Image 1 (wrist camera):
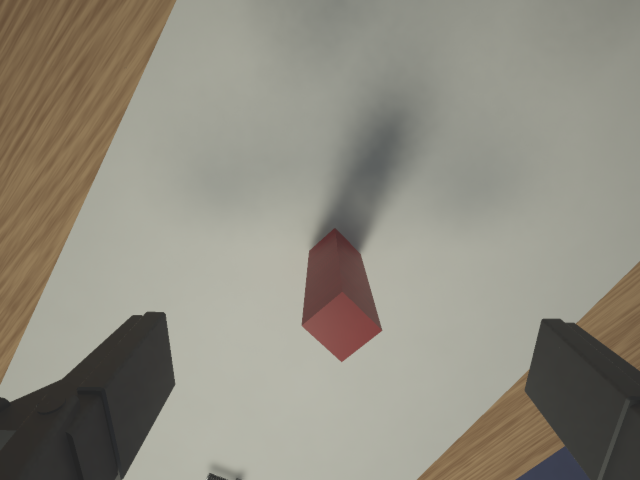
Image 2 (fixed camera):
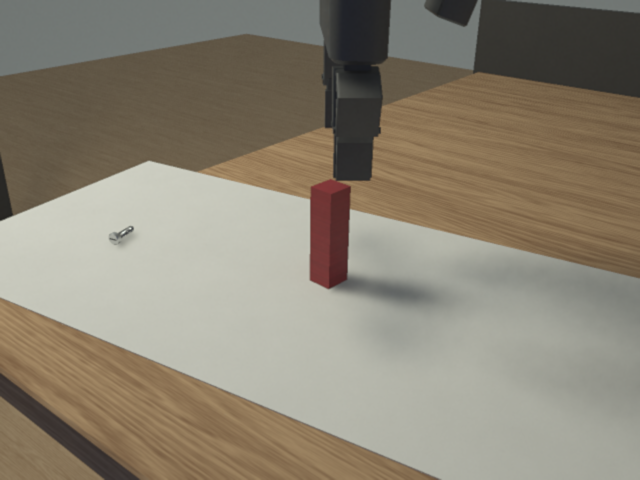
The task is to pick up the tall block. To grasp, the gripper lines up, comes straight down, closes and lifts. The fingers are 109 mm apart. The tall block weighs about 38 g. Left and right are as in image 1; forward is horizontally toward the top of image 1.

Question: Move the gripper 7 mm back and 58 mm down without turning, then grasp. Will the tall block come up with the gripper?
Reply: Yes.

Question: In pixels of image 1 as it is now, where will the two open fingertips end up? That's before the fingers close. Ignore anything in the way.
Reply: [222, 284] and [459, 288]

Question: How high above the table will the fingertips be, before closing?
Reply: 55 mm
